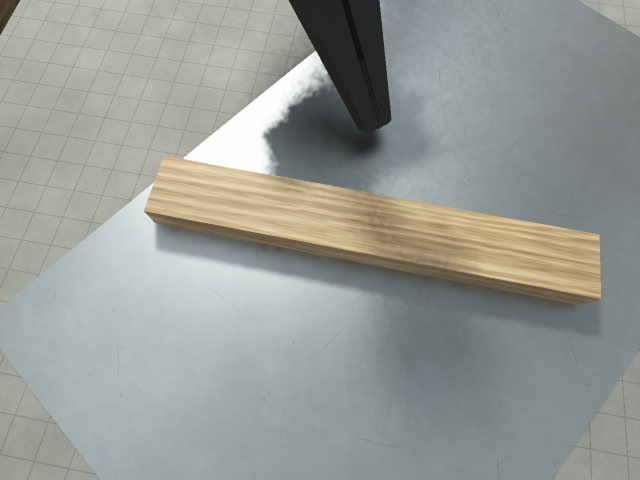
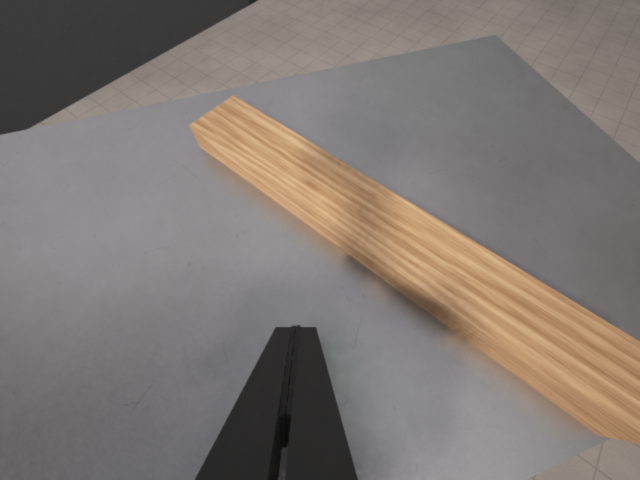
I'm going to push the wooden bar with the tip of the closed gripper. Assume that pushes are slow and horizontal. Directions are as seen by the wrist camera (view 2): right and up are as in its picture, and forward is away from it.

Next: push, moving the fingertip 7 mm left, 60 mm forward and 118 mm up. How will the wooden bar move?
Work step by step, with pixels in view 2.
The push goes from [296, 338] to [293, 127].
In view 2, it goes mostly up.
The center of mass is at [373, 225].
The push's line passes left of the center of mass.
Pushing up, left of the center of mass, turns it clockwise.
Answer: It slides, and turns clockwise by about 20° (seen from above).

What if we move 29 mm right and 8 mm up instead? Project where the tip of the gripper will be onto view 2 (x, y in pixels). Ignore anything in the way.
[361, 319]
